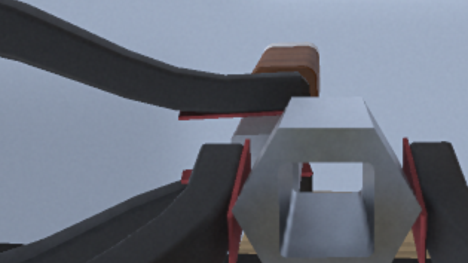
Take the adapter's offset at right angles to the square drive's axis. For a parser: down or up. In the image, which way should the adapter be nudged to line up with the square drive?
down

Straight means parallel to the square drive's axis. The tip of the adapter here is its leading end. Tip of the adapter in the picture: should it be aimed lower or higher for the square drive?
higher

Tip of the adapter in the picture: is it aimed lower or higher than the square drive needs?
lower

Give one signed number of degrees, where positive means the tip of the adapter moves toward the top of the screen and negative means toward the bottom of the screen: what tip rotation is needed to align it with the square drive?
4

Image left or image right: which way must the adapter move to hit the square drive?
Image left

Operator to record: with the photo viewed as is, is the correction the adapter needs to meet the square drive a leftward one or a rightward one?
Leftward

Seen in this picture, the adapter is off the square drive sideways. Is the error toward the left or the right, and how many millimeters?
Toward the right, 11.9 mm
